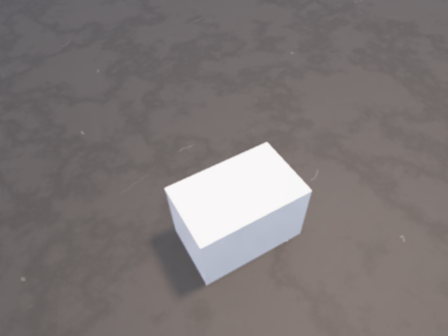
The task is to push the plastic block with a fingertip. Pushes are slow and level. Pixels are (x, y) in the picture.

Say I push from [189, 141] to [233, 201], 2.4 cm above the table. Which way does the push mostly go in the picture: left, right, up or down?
down

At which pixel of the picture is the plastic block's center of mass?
[237, 212]

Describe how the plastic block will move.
It slides along with almost no turn.
